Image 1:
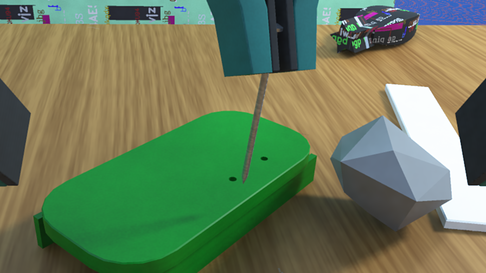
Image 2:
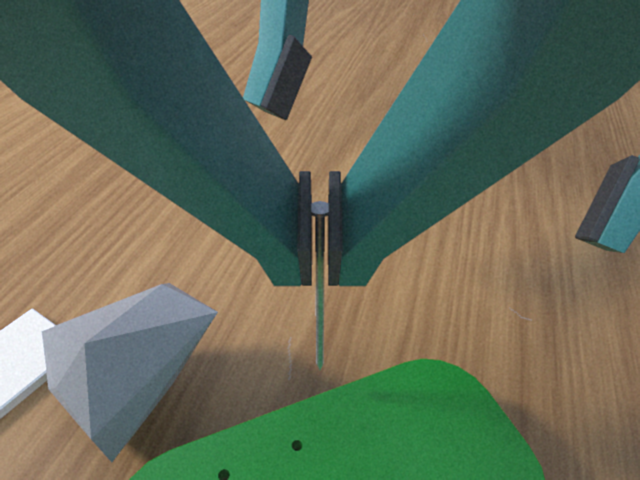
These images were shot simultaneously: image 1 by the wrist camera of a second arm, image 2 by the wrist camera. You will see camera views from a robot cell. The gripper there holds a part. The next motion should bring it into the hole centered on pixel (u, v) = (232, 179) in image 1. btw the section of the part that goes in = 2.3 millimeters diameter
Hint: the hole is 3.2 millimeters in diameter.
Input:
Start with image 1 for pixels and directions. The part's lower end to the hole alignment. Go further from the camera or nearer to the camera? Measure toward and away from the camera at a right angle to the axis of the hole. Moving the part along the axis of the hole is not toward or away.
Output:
Further

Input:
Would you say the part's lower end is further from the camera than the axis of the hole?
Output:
No

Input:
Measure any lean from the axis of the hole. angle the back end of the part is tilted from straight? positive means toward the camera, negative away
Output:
+2°

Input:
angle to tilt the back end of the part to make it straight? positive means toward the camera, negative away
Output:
-2°
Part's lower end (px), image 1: (243, 183)
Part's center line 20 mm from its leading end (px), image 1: (252, 134)
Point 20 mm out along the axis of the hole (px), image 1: (235, 133)
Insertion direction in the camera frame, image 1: [-0.06, 0.88, 0.48]
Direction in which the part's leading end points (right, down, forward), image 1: [-0.16, 0.84, 0.51]
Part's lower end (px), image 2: (320, 369)
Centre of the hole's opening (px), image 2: (296, 445)
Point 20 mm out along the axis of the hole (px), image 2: (299, 410)
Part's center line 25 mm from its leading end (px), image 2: (320, 310)
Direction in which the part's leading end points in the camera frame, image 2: [0.00, 0.79, 0.62]
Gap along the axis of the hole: 11 mm
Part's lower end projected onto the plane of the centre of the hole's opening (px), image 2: (317, 388)
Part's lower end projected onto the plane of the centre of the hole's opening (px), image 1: (241, 208)

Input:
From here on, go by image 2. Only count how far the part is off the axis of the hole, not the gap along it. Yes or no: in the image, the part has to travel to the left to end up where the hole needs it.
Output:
Yes

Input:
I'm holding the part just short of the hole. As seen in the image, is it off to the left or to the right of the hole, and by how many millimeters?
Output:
To the right, 4 mm
